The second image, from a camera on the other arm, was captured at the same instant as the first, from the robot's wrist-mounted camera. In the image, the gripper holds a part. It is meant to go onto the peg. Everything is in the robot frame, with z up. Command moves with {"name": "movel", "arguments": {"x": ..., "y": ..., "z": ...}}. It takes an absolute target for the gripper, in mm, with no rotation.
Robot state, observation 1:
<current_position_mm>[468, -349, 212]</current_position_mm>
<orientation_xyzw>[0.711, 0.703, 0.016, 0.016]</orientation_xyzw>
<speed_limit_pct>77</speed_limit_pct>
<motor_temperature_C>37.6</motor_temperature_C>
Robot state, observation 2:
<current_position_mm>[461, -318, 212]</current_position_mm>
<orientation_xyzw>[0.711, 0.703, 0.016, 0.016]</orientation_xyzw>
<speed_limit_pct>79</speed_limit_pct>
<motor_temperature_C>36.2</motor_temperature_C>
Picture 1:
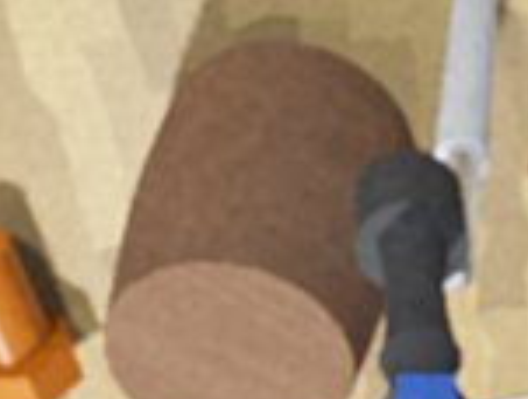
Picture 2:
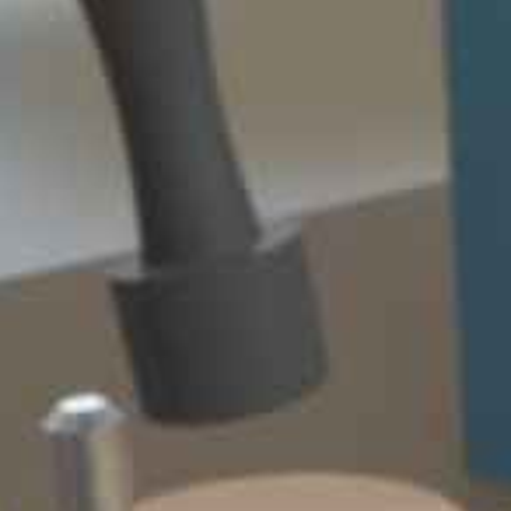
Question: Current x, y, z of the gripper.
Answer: [461, -318, 212]
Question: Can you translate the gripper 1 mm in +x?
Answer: {"name": "movel", "arguments": {"x": 462, "y": -318, "z": 212}}
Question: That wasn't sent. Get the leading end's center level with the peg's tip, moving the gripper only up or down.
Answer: {"name": "movel", "arguments": {"x": 461, "y": -318, "z": 209}}
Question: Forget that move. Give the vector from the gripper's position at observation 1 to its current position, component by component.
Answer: [-7, 31, 0]
